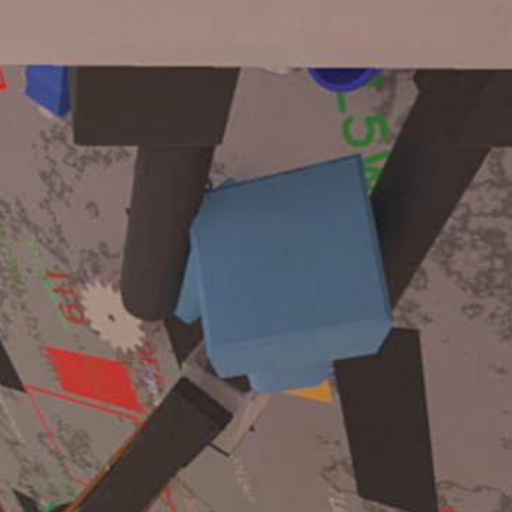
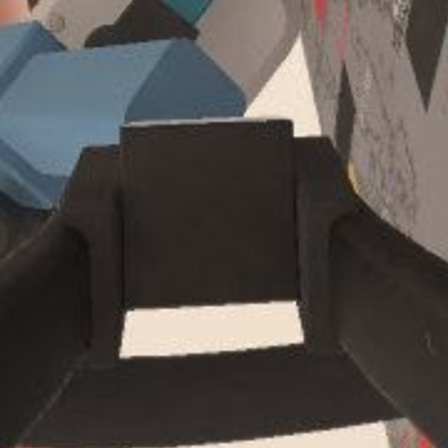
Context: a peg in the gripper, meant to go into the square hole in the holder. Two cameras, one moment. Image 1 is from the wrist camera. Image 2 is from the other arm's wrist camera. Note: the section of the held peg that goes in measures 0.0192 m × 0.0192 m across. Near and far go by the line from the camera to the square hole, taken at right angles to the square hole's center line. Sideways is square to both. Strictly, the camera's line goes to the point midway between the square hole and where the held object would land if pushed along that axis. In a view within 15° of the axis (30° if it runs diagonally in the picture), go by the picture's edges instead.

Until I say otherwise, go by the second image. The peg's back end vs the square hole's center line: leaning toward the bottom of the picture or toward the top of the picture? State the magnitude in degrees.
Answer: down, 1°

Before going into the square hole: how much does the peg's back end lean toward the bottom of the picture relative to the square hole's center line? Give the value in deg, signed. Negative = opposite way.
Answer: +1

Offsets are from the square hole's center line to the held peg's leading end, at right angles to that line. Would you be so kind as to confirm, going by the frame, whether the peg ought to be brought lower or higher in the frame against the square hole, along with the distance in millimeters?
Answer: Lower, 11.9 mm

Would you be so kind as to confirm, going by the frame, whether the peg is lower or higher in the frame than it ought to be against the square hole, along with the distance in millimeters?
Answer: Higher, 11.9 mm

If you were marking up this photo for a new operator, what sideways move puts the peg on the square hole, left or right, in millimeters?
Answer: Right, 3.5 mm

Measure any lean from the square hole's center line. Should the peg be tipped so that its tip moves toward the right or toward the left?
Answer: Its tip should move toward the left.

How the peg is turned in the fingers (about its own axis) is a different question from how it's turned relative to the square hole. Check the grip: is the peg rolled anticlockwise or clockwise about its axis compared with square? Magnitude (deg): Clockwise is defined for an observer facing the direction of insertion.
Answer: anticlockwise, 5°
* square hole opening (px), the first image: (236, 357)
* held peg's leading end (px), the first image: (284, 353)
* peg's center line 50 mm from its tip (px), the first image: (283, 300)
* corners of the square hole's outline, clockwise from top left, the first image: (224, 321), (283, 354), (250, 396), (189, 361)
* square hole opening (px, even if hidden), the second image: (208, 193)
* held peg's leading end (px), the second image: (188, 111)
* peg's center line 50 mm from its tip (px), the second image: (50, 113)
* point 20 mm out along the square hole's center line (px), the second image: (208, 182)
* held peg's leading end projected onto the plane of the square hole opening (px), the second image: (186, 112)
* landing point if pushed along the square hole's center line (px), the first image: (270, 386)

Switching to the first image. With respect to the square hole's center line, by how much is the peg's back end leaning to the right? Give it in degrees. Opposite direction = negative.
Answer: -6

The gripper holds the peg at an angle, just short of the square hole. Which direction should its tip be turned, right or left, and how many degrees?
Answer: Left, 6 degrees
